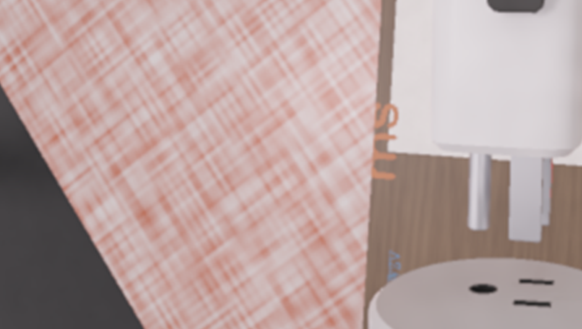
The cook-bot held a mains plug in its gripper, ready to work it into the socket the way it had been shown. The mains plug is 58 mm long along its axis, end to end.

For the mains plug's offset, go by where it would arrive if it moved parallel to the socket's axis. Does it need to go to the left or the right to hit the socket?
right
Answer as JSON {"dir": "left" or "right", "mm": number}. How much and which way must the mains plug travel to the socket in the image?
{"dir": "right", "mm": 1}
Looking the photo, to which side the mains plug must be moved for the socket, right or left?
Right
